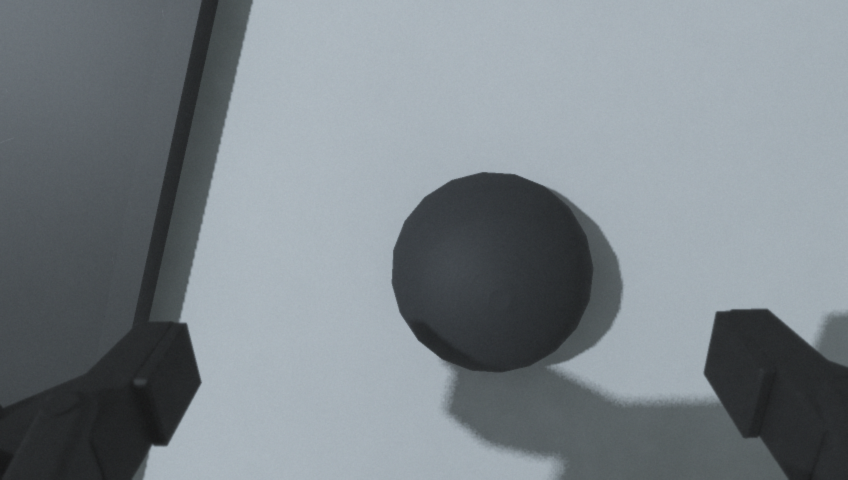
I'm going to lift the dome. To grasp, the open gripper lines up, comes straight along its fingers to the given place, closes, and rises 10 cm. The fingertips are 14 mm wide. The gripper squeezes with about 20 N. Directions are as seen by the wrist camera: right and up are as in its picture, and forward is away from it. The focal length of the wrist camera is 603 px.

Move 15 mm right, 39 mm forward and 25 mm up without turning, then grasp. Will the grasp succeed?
No.

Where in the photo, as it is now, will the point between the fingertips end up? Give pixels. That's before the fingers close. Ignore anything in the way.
[501, 214]

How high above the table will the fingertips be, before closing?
20 mm

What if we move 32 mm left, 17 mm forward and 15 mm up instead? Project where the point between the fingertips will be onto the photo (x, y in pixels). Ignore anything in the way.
[290, 262]

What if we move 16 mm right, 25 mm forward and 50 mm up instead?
[516, 98]

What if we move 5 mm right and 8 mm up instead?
[476, 303]

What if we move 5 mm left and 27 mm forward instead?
[419, 325]

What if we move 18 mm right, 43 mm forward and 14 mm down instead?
[513, 371]

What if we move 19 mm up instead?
[448, 241]

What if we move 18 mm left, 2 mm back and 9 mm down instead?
[345, 402]
